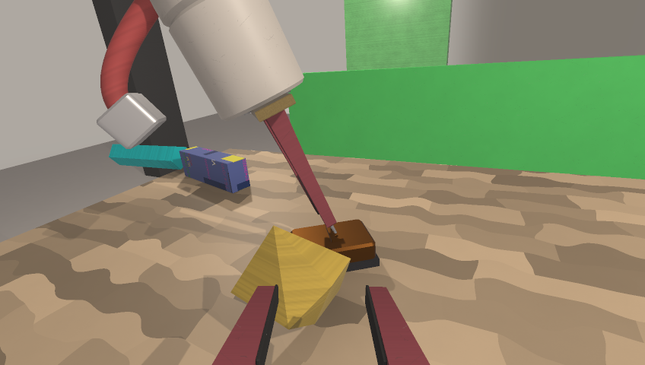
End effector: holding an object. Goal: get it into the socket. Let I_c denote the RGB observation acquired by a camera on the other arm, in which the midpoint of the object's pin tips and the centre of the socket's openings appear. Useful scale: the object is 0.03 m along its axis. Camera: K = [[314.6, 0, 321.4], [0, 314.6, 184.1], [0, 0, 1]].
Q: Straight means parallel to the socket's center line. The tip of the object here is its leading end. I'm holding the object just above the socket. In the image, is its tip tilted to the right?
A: Yes
